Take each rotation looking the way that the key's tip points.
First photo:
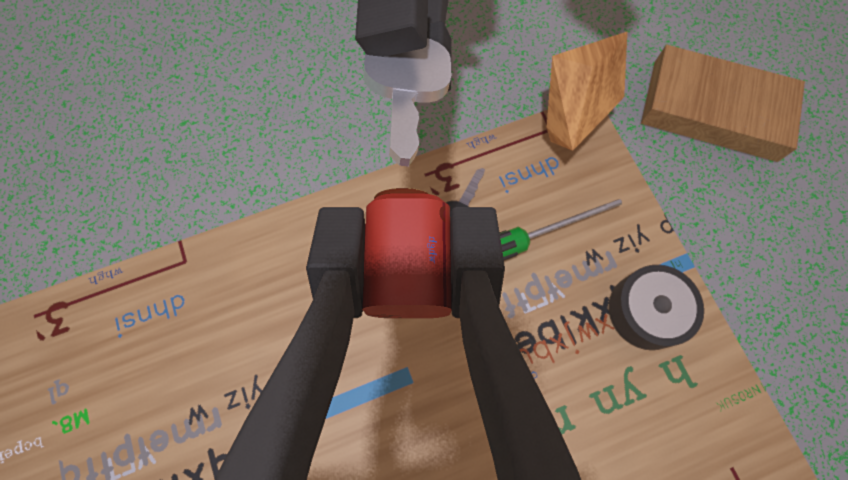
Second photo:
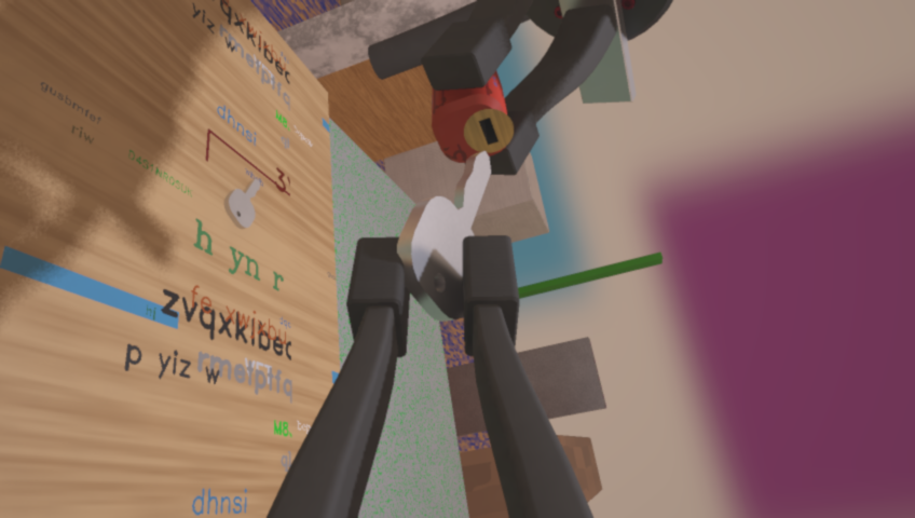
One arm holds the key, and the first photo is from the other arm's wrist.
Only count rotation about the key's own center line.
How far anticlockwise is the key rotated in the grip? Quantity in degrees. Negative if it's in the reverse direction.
30
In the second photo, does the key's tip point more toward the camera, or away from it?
Away
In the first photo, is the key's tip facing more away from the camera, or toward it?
Toward
